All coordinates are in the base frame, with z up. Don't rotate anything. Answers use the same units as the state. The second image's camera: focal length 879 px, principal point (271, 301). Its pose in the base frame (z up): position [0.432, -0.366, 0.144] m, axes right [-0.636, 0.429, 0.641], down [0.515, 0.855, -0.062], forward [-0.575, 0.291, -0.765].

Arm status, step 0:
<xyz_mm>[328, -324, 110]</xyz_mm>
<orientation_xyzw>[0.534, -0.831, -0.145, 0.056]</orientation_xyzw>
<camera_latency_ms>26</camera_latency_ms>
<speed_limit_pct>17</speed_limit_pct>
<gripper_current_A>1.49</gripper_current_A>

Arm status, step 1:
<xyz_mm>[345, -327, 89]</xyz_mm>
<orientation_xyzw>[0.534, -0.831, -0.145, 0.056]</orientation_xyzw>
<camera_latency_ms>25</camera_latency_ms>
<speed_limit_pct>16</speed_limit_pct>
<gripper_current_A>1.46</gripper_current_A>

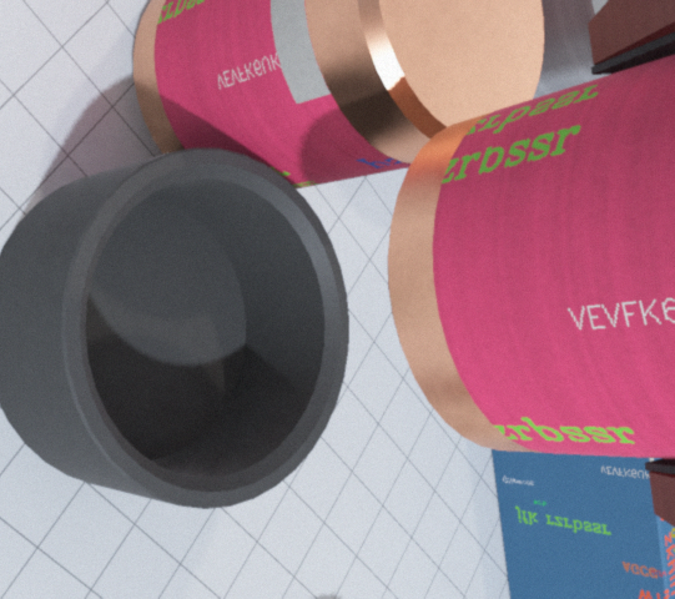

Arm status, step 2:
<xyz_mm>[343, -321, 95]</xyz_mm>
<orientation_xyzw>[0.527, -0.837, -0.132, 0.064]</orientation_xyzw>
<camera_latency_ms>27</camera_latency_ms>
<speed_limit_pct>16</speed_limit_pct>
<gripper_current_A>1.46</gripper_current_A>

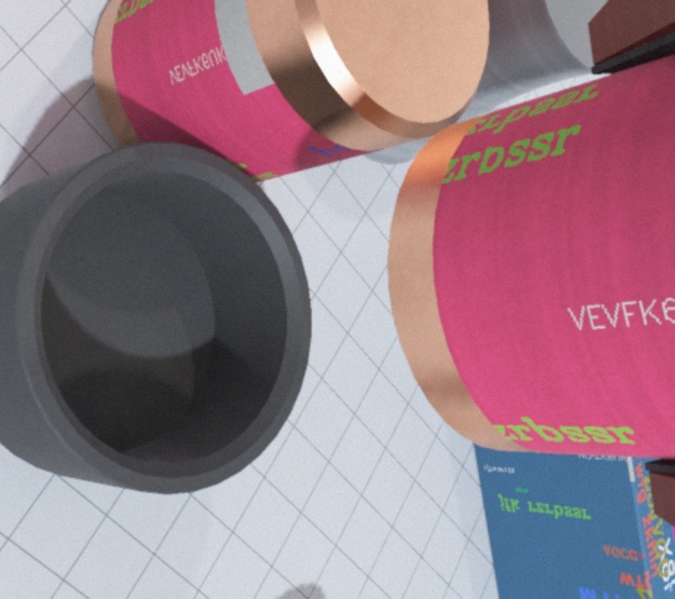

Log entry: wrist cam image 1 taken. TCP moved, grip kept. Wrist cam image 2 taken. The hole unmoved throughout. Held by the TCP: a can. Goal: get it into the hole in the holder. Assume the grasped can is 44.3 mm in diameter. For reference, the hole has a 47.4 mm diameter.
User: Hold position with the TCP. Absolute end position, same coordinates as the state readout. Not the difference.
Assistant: [343, -321, 95]

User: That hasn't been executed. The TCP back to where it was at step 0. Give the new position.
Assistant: [328, -324, 110]

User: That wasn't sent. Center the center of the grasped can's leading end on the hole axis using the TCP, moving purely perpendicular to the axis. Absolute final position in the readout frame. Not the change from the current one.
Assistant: [361, -329, 95]
